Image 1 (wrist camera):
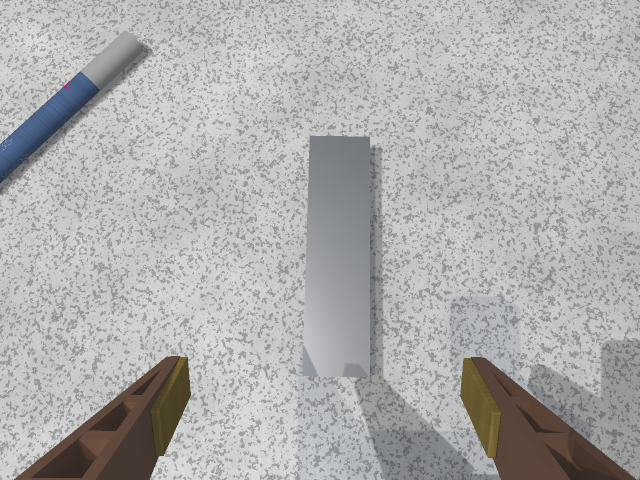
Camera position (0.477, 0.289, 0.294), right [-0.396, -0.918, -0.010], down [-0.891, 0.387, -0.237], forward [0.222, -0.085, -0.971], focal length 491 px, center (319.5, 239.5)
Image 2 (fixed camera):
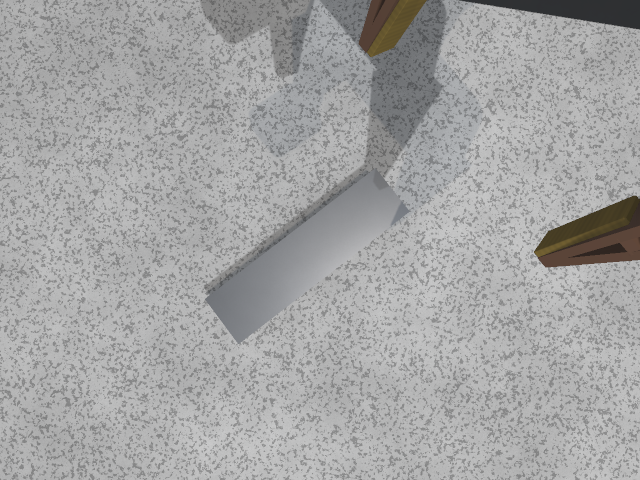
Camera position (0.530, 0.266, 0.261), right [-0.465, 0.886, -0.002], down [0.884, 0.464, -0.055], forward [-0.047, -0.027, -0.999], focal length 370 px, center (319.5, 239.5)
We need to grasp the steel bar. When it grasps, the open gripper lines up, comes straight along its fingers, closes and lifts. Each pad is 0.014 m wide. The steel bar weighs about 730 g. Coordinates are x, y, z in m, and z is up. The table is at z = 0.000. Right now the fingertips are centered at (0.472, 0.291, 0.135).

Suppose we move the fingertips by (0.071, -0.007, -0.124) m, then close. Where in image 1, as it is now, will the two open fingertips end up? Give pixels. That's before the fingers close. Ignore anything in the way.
(217, 250) and (360, 250)

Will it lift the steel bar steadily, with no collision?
No
